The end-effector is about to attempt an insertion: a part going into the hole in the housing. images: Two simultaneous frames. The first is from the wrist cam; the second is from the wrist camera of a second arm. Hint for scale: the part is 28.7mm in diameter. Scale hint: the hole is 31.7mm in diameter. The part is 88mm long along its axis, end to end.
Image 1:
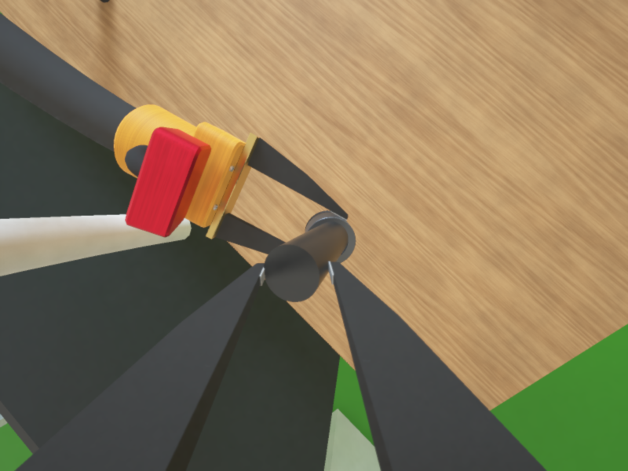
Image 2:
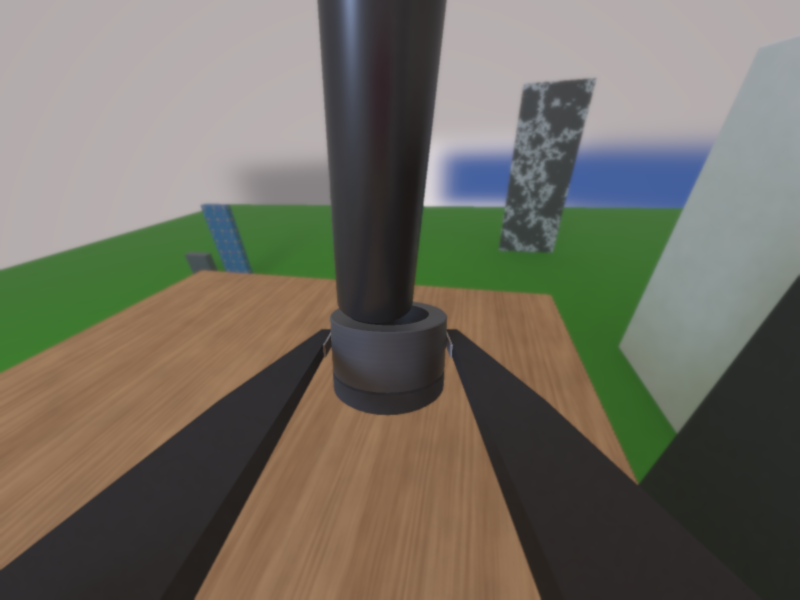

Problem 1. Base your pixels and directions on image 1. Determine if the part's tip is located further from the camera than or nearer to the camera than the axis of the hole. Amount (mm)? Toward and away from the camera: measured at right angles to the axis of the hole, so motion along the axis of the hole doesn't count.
Nearer, 5.4 mm

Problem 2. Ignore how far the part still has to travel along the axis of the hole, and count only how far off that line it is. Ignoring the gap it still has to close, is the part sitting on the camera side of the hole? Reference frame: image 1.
Yes

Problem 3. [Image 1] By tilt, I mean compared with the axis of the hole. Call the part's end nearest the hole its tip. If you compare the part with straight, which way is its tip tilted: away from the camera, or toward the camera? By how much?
Away from the camera, 12.9 degrees

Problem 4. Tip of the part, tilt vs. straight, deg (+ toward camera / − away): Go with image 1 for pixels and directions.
-12.9°

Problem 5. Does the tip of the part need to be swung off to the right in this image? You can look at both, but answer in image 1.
No.

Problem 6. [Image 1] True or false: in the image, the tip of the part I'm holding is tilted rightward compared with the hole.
True

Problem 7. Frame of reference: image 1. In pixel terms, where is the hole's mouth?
(330,242)

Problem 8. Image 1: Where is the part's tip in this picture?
(331,238)

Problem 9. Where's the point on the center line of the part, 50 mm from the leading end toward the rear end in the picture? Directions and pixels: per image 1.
(314,253)

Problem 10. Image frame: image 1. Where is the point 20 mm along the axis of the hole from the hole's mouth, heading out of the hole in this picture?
(333,250)

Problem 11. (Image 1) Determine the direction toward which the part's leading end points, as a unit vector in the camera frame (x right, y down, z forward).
[0.30, -0.18, 0.94]

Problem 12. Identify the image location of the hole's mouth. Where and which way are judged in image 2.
(389,312)

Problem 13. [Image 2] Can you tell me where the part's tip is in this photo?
(375,299)

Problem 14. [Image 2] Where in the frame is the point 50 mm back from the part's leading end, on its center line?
(378,153)

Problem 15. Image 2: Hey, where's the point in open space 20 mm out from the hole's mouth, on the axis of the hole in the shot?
(389,262)

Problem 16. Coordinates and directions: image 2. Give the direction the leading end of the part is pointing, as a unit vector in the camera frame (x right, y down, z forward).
[-0.07, 0.83, 0.55]

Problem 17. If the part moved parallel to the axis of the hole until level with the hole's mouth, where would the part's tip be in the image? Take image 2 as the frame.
(375,314)

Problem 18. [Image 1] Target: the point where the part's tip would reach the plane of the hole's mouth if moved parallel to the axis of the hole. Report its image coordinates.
(330,236)
